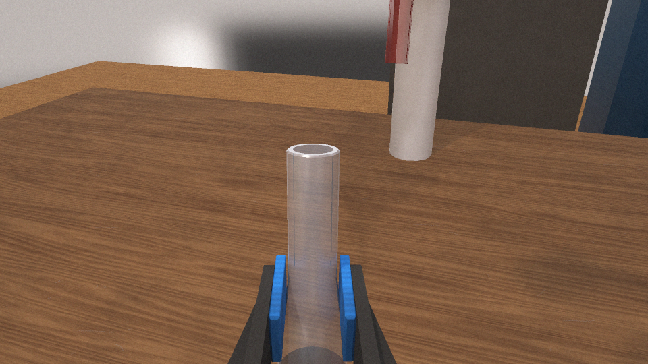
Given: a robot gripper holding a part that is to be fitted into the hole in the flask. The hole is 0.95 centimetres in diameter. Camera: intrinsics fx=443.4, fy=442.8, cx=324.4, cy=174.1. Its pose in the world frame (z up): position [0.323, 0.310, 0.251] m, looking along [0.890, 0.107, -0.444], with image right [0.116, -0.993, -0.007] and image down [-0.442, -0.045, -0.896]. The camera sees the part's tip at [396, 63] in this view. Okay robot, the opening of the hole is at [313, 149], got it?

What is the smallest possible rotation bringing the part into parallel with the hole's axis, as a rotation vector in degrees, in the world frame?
[-2, -1, 0]
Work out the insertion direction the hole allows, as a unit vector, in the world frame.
[-0.16, 0.00, -0.99]
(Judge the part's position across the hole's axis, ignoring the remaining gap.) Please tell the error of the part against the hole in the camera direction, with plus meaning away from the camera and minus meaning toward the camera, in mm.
+14 mm
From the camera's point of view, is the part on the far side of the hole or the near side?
The far side
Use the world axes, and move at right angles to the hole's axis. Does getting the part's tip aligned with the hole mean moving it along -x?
yes
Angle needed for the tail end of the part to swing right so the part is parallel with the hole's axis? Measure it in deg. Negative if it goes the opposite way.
-2
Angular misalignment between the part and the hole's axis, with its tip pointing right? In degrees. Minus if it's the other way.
-2
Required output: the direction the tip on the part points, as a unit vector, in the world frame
[-0.19, 0.03, -0.98]
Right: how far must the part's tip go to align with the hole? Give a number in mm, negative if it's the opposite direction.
-19
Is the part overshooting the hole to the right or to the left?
right
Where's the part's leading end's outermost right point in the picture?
[407, 63]
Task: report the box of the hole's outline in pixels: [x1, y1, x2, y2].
[293, 144, 333, 154]
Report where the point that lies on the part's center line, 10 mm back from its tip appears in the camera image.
[399, 21]
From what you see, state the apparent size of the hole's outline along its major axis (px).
40 px
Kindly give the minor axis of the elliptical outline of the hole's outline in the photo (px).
10 px
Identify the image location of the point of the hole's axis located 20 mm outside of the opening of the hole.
[313, 61]
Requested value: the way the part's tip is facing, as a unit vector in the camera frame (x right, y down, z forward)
[-0.05, 0.96, 0.27]
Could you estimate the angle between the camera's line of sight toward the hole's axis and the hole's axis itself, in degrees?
76 degrees
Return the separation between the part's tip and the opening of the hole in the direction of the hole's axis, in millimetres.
19 mm
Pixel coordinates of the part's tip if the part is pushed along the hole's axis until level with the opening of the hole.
[391, 138]
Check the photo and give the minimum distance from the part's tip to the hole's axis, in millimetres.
24 mm
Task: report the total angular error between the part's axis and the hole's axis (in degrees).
2 degrees
